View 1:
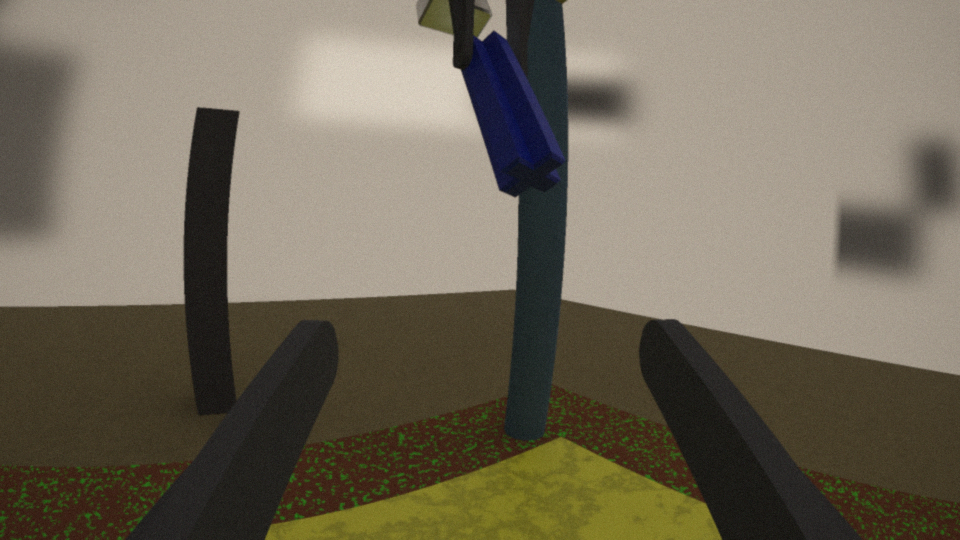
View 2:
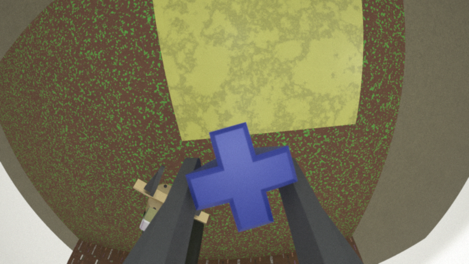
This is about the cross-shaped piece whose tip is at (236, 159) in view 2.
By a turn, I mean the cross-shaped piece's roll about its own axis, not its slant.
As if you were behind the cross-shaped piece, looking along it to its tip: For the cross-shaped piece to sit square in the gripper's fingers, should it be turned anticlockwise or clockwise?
Clockwise
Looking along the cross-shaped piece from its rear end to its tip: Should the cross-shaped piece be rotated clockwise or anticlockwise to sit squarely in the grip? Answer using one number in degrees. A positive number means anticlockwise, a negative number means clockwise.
-16.0
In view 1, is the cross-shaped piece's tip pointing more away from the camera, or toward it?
Toward
